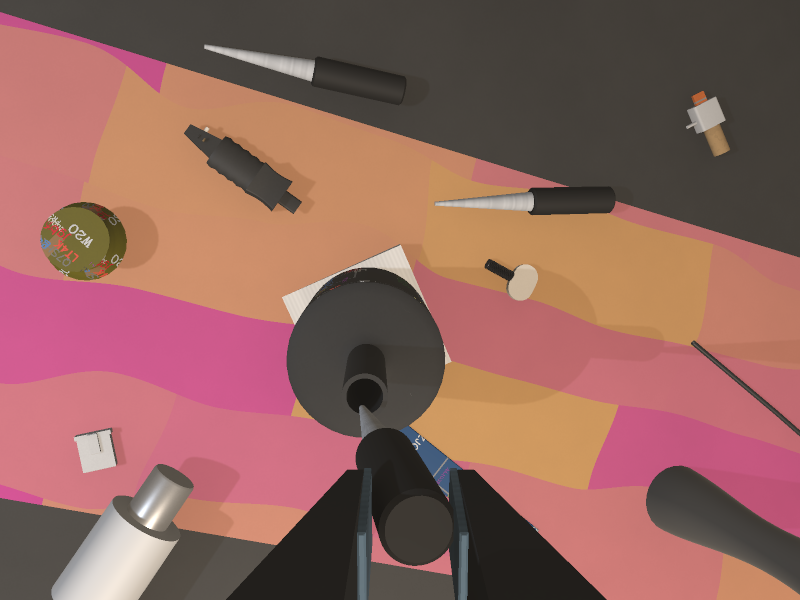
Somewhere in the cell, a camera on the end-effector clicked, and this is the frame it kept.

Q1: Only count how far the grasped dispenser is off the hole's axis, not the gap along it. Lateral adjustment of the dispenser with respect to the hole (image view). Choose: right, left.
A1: Right
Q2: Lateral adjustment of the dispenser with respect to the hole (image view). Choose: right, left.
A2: Right
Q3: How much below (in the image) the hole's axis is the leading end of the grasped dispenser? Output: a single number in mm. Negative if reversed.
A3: 2.1
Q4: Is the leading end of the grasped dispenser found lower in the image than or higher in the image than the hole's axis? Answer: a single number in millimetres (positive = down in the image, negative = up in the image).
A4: 2.1
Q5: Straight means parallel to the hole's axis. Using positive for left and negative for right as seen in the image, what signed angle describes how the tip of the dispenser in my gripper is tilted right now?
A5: 7°
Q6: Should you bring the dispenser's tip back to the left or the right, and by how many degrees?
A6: The right, 7°
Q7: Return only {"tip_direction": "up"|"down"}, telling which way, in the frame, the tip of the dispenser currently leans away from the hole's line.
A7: {"tip_direction": "down"}
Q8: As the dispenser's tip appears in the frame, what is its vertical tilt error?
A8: Tip tilted down
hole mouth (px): (364, 396)
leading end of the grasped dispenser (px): (362, 408)
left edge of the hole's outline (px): (346, 396)
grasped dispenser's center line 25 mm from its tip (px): (371, 428)
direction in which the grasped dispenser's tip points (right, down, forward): [-0.16, -0.08, 0.98]
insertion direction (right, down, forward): [-0.04, -0.12, 0.99]
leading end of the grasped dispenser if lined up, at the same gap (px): (364, 401)
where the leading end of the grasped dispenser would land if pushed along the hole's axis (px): (362, 402)
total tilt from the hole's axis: 7°
